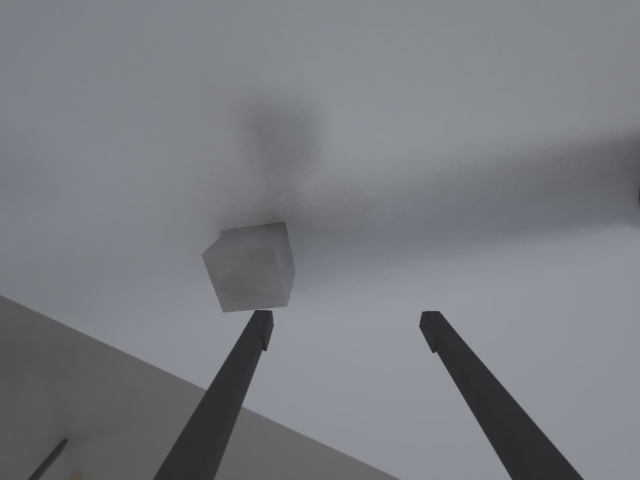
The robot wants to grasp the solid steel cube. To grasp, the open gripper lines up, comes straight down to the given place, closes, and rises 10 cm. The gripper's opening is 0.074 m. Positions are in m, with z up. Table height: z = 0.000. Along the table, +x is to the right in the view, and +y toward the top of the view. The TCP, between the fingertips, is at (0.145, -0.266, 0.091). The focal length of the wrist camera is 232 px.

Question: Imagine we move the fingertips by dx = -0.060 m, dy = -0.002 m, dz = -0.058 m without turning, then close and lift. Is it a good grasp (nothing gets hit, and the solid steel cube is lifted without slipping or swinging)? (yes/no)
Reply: yes

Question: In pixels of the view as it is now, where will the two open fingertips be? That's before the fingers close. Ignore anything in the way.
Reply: (209, 263) and (308, 263)

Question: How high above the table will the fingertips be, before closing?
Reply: 0.033 m

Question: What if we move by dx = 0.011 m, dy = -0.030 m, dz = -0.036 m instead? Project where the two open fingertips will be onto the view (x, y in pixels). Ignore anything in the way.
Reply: (302, 316) and (408, 317)

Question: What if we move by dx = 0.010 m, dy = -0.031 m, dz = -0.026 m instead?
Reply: (300, 327) and (413, 328)

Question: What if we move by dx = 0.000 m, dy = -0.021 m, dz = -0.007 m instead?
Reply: (278, 338) and (409, 339)

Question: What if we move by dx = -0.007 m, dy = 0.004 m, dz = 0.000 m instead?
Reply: (258, 311) and (406, 312)

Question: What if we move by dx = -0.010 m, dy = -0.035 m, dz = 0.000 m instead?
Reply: (260, 365) and (391, 366)

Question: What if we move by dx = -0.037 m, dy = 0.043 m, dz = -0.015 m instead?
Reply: (198, 227) and (347, 226)

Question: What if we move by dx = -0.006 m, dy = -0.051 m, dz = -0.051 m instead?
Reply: (284, 323) and (377, 323)

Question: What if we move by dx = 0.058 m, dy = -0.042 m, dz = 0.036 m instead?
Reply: (396, 456) and (573, 460)
